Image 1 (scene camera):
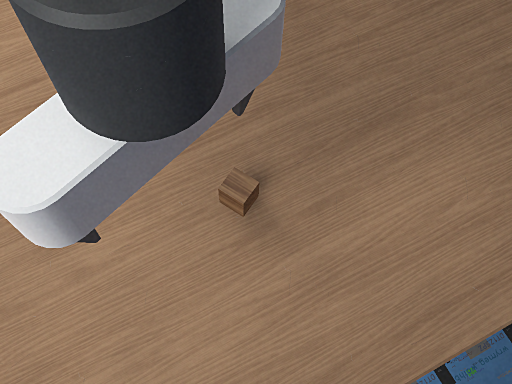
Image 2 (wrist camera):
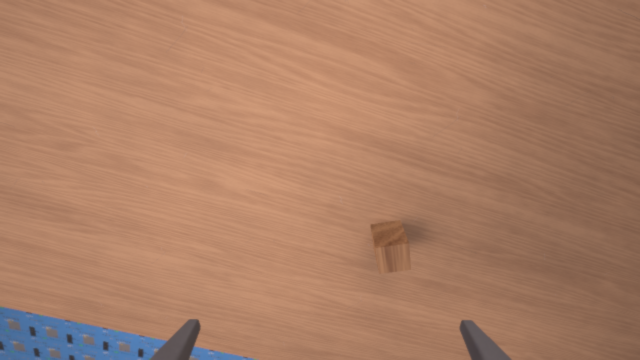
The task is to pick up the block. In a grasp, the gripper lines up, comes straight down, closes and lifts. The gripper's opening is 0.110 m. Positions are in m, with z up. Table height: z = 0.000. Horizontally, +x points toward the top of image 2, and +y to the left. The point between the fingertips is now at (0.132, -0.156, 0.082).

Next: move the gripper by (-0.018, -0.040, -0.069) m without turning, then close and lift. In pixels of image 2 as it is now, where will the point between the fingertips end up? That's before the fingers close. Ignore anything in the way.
(388, 250)

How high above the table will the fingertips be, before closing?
0.013 m

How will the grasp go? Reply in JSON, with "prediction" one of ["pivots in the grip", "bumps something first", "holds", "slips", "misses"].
{"prediction": "holds"}
